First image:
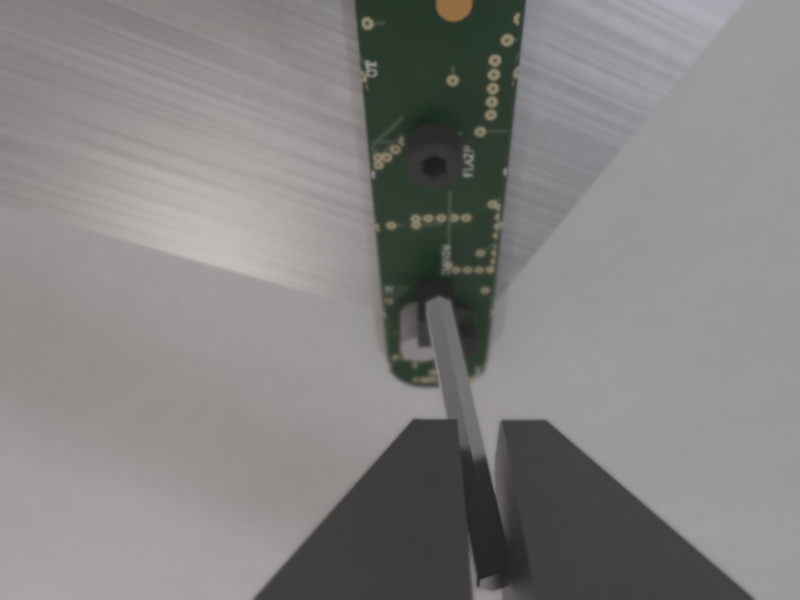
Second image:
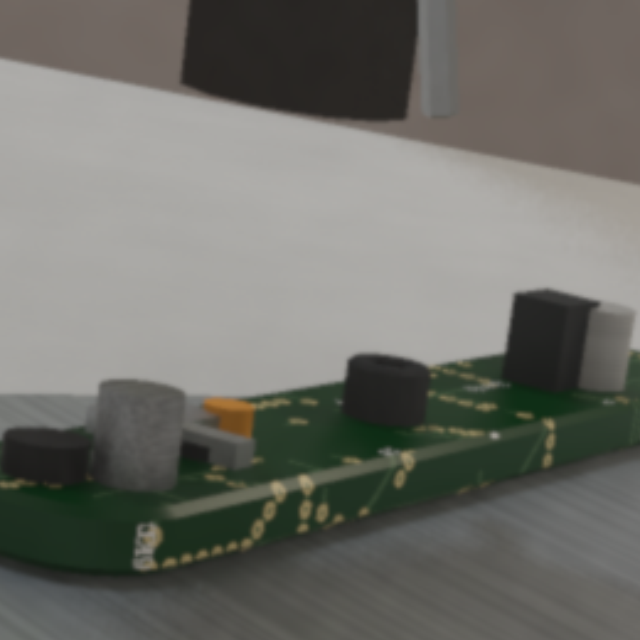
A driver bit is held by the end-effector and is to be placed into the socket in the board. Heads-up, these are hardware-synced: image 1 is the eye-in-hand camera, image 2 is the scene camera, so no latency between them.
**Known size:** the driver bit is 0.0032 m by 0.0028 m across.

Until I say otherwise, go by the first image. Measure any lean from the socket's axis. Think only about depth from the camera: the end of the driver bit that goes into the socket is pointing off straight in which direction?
Away from the camera

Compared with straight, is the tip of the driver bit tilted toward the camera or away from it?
The tip is tilted 8° away from the camera.

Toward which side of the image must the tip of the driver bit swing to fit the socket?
Right

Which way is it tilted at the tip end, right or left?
left

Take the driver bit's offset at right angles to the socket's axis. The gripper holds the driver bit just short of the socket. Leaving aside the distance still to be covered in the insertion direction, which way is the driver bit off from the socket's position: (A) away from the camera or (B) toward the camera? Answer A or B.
A
